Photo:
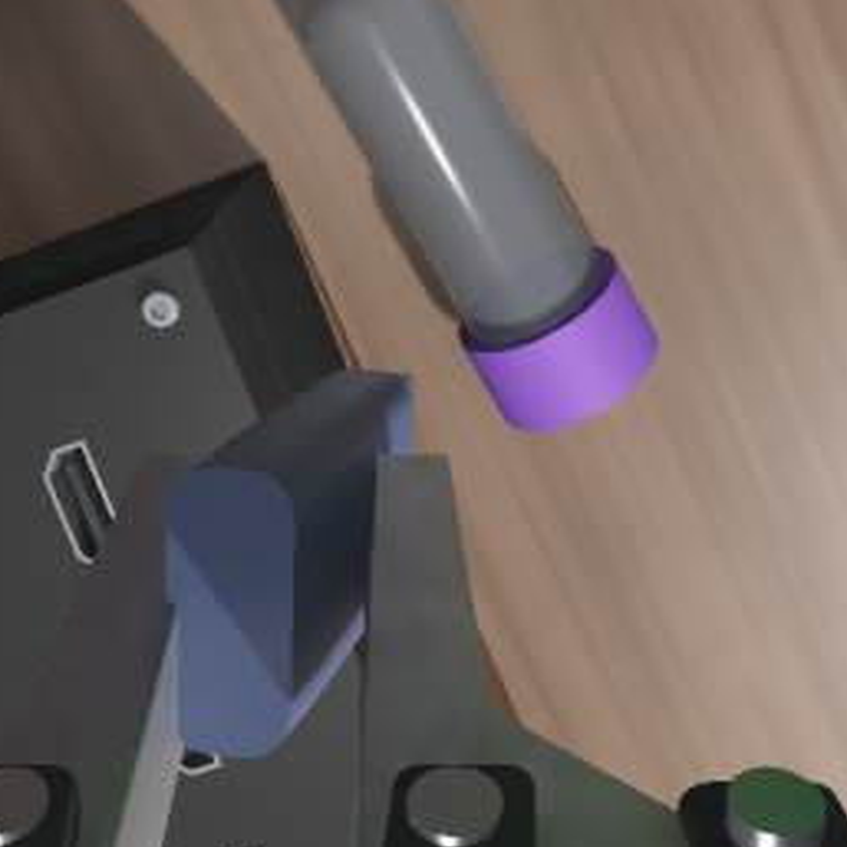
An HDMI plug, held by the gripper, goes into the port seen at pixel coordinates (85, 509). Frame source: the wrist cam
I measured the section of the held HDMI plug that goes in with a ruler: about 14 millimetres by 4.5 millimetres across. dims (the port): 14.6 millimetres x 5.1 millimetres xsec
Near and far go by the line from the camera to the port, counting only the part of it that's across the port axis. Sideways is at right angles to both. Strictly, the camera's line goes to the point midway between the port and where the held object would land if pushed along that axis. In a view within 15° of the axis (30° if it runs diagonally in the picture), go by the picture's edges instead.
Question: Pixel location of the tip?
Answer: (387, 451)
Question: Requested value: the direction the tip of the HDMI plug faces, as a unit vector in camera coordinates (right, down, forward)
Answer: [0.21, 0.01, 0.98]
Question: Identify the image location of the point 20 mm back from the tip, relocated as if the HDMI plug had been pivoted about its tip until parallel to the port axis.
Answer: (366, 551)
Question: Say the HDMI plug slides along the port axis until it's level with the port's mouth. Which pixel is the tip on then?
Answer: (413, 327)
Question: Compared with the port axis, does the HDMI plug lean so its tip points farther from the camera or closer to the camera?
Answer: farther
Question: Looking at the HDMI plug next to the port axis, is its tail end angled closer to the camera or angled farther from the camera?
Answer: closer
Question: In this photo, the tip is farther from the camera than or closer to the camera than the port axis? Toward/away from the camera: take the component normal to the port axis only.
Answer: closer
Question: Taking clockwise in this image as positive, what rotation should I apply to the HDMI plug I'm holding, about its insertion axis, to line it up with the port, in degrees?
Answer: -21.4°
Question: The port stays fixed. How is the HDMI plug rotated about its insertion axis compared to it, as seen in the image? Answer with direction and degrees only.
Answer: clockwise 21.4 degrees
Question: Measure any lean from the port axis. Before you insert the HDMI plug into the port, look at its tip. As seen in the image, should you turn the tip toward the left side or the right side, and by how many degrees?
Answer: The left side, 11.4 degrees
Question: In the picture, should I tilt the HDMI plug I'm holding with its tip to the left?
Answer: Yes
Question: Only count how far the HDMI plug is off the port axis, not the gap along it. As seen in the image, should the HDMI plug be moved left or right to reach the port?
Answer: Left
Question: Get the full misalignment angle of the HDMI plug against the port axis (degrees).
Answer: 11.8
